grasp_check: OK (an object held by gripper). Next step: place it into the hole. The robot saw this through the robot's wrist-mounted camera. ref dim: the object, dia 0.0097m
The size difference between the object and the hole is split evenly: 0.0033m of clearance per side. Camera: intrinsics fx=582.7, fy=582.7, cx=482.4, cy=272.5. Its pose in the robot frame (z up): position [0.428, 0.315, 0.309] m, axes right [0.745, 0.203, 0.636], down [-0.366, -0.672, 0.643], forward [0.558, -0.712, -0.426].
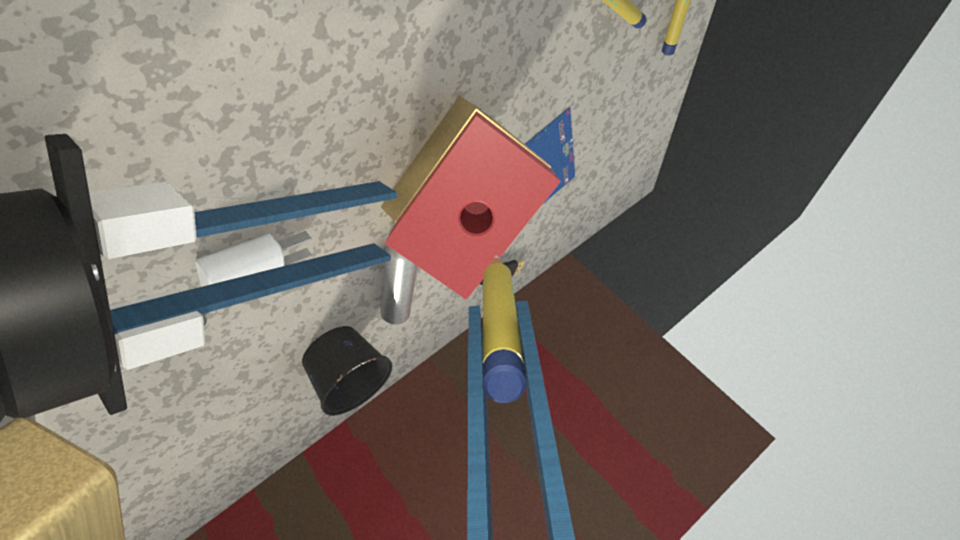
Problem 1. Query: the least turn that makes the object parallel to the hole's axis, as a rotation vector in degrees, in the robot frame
[0, 1, 0]

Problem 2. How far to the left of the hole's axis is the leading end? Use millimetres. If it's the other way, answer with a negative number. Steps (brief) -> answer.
Leading end at (496, 256), hole at (476, 218)
Gap along the axis ≈ 69.4 mm
Pushed straight in, it lands at (491, 215)
Its miss has a component of 14.9 px right
Scale that way ≈ 2.03 px/mm
Offset = 14.9 / 2.03 = 7.3 mm
So: -7.3

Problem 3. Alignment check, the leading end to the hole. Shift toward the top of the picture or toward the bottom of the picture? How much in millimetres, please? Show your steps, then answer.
Leading end at (496, 256), hole at (476, 218)
Gap along the axis ≈ 69.4 mm
Pushed straight in, it lands at (491, 215)
Its miss has a component of 3.2 px toward the top of the picture
Scale that way ≈ 1.98 px/mm
Offset = 3.2 / 1.98 = 1.6 mm
So: 1.6 mm down

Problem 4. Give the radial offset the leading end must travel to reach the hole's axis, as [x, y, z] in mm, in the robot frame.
[-5.8, -2.9, -3.9]

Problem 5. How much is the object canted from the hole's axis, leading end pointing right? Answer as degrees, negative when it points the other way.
1

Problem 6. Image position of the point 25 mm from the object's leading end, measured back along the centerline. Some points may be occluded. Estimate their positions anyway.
(497, 278)

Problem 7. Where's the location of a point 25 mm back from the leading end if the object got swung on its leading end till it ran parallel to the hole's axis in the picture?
(498, 278)

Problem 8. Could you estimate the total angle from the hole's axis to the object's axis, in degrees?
1
